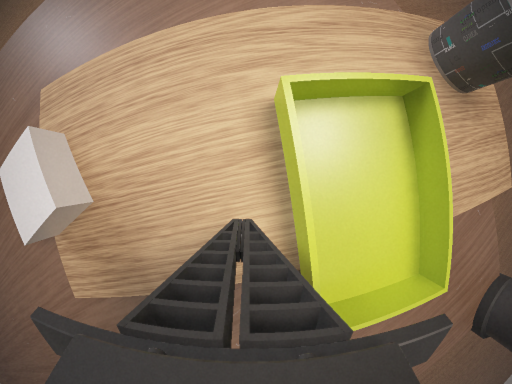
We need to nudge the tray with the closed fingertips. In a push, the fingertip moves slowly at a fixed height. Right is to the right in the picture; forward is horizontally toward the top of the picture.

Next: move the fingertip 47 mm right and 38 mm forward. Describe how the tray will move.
It slides, and turns clockwise by about 15° (seen from above).

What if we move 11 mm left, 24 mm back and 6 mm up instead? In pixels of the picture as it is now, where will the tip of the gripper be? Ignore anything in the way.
(224, 263)

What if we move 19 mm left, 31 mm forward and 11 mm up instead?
(206, 169)

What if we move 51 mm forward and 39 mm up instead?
(239, 121)

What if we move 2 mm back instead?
(242, 226)

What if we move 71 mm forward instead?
(242, 105)

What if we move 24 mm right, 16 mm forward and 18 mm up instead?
(287, 200)

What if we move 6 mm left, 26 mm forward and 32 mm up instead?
(226, 179)
